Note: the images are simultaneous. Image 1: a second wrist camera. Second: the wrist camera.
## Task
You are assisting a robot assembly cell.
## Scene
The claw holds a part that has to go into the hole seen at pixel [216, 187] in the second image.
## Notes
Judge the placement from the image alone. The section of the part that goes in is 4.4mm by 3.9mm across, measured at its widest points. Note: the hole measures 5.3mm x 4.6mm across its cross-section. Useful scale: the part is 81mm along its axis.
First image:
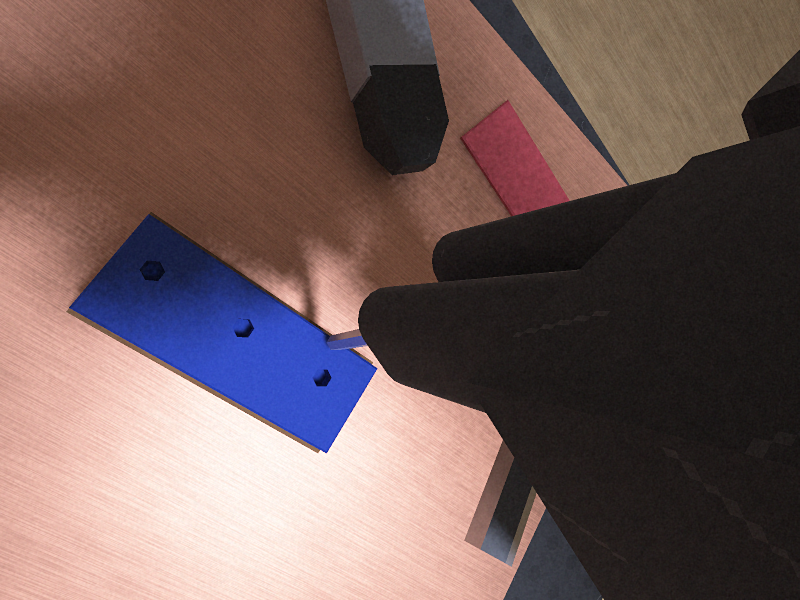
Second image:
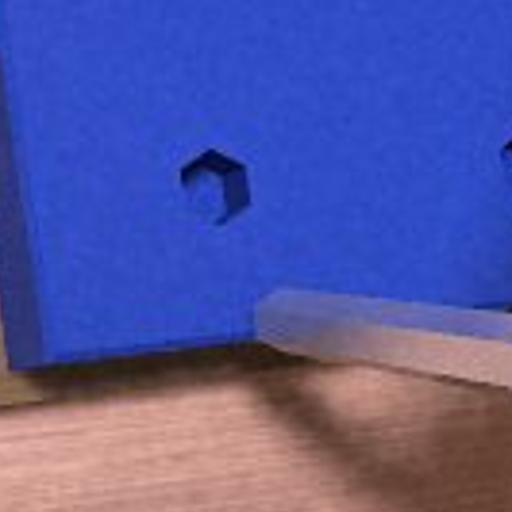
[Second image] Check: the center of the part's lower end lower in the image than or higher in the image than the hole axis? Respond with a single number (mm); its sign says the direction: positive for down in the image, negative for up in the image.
10
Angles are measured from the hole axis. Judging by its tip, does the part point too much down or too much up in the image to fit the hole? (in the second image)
up
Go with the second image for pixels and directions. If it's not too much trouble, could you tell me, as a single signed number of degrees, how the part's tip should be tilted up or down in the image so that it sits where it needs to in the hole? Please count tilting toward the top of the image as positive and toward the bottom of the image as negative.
-7°
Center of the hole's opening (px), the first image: (322, 377)
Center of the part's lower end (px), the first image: (334, 342)
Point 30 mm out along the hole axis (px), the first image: (359, 394)
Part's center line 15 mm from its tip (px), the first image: (355, 338)
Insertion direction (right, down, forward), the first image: [-0.41, 0.04, 0.91]
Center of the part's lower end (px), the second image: (280, 319)
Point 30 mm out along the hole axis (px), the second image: (398, 111)
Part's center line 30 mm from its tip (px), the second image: (487, 351)
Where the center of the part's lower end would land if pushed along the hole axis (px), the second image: (274, 320)
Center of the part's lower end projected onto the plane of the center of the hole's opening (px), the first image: (332, 342)
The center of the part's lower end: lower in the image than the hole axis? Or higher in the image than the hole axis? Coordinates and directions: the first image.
Higher
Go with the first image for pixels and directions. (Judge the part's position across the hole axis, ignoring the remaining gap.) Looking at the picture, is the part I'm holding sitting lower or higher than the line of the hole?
higher
